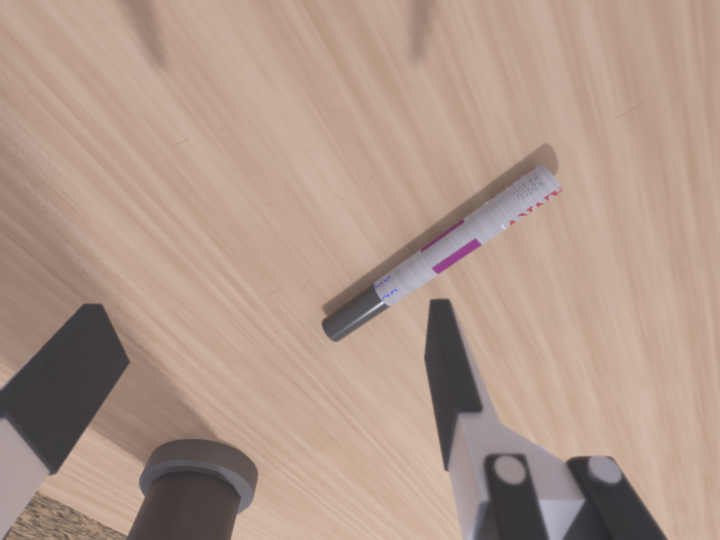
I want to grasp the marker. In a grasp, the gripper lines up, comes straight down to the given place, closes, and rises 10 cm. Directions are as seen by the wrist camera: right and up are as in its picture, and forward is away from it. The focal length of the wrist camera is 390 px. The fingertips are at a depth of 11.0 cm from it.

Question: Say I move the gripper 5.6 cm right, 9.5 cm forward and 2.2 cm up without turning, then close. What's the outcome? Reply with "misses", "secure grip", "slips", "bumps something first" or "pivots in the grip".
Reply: secure grip

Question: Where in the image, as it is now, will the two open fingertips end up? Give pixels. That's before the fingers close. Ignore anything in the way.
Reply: [335, 262] and [501, 260]

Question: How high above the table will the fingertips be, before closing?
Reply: 0.7 cm
